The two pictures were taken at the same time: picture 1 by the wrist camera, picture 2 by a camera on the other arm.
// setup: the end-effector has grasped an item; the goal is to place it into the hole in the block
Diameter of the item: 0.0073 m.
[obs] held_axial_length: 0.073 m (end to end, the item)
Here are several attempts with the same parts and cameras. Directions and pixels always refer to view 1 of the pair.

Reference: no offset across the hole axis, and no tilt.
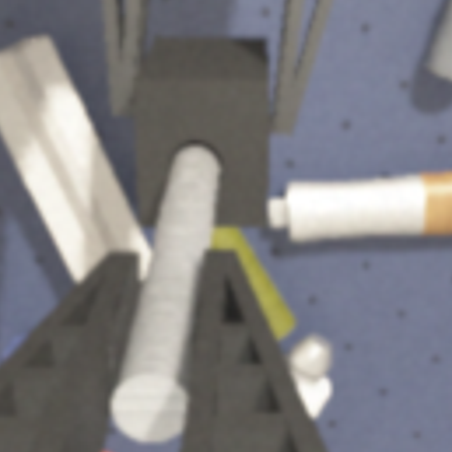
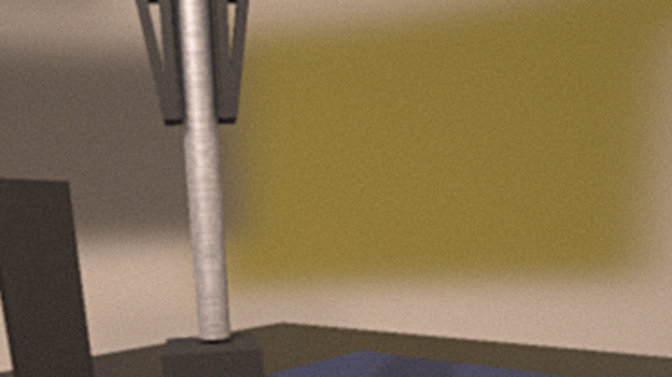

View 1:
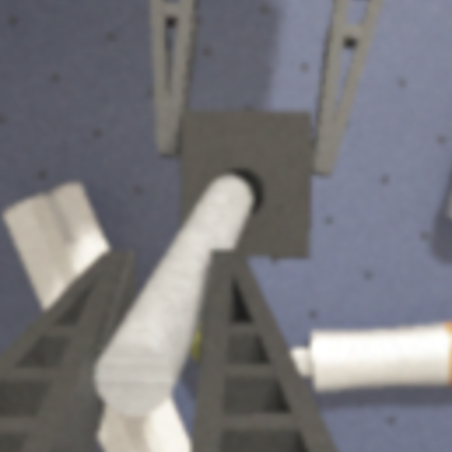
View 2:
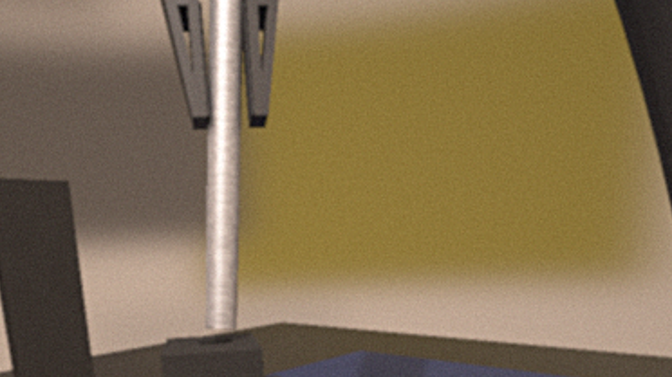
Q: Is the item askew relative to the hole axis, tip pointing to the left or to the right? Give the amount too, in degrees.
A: right, 5°
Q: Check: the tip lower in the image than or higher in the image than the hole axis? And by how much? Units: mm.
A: 0 mm
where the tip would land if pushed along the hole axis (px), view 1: (229, 197)

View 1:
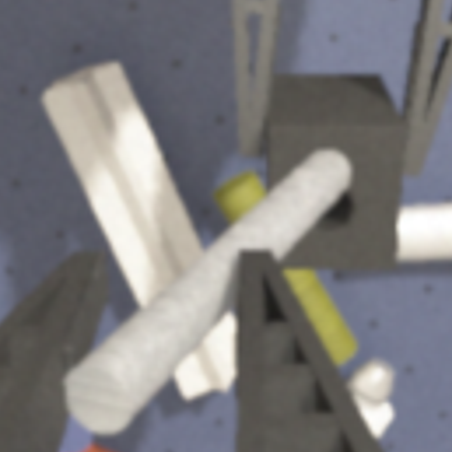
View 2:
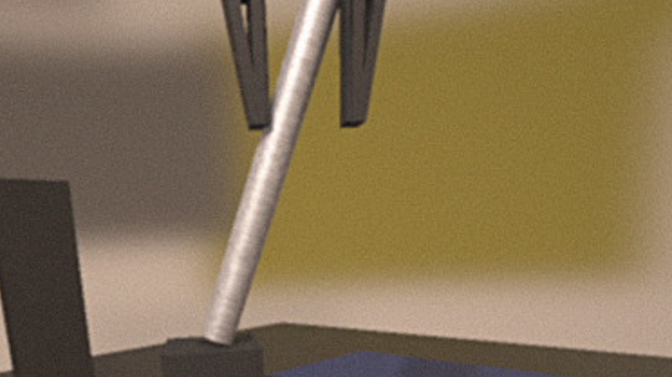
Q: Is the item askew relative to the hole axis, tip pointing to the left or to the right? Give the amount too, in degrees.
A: right, 21°
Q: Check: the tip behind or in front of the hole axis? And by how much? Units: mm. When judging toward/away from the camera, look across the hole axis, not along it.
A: in front, 7 mm
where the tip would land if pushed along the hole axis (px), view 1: (327, 169)

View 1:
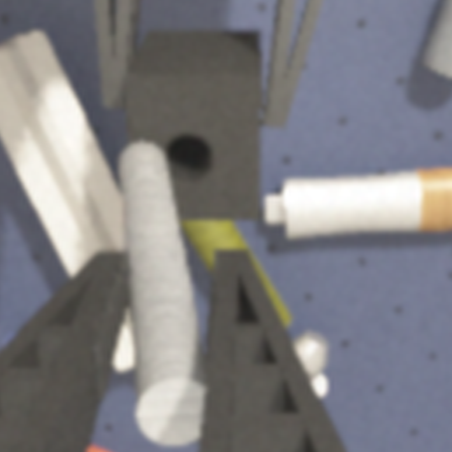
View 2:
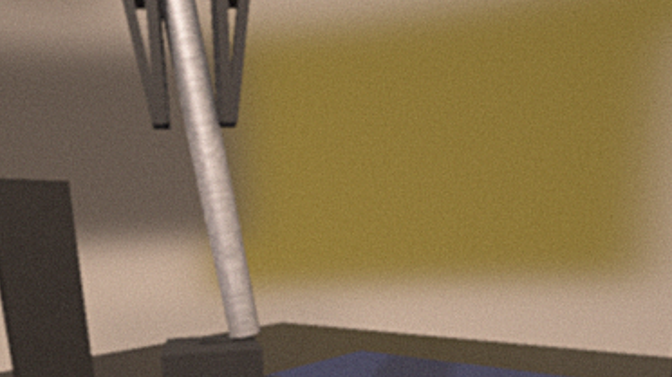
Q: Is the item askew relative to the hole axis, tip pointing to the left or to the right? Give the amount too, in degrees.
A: left, 8°
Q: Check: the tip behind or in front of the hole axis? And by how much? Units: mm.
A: behind, 2 mm
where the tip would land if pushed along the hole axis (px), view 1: (143, 162)

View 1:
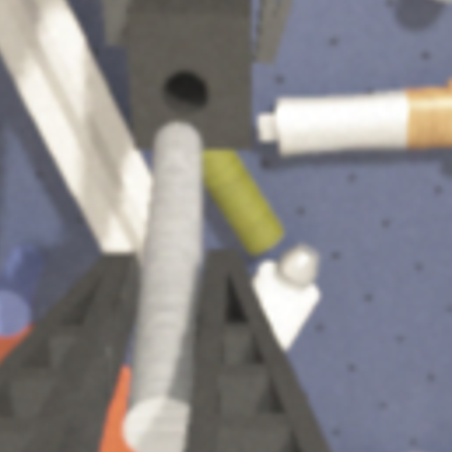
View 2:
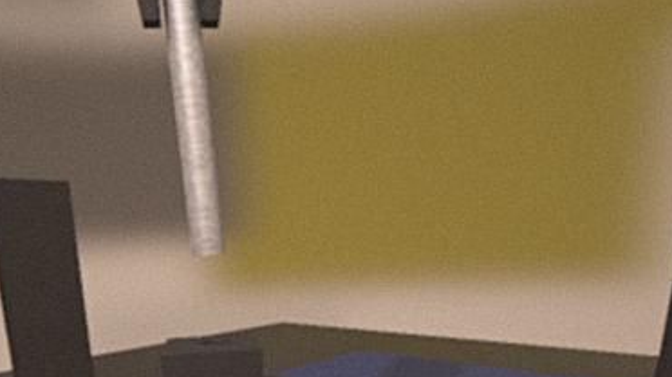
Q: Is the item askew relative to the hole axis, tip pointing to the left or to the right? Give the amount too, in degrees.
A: left, 3°
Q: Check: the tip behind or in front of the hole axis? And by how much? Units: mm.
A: behind, 2 mm
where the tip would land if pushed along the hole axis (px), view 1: (185, 103)
